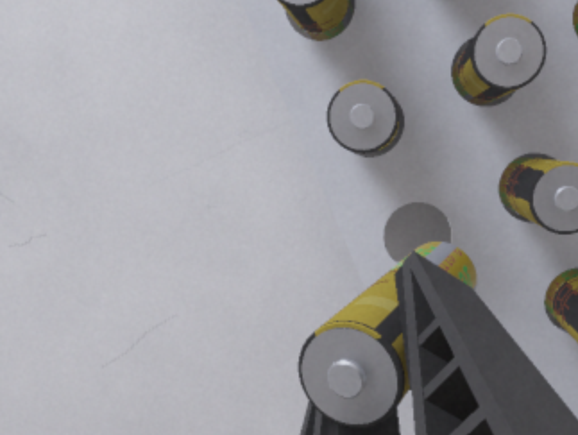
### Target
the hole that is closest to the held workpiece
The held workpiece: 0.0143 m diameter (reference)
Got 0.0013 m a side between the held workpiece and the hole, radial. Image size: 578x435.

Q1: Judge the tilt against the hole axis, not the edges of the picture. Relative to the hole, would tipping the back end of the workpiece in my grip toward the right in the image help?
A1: Yes
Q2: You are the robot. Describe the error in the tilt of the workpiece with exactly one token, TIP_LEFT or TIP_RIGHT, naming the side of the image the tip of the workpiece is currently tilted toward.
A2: TIP_RIGHT
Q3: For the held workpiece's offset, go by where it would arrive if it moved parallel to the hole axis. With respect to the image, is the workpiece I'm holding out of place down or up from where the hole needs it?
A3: down
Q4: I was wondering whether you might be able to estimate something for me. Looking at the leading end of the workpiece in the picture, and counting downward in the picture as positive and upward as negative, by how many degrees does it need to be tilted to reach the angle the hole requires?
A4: +4°
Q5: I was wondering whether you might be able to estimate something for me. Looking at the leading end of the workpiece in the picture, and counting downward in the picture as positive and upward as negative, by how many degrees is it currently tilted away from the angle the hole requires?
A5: -4°
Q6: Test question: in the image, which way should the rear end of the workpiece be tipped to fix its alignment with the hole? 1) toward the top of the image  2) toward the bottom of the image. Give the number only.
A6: 1
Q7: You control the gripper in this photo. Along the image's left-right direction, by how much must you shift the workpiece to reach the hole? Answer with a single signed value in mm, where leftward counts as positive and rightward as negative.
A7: +3.3 mm
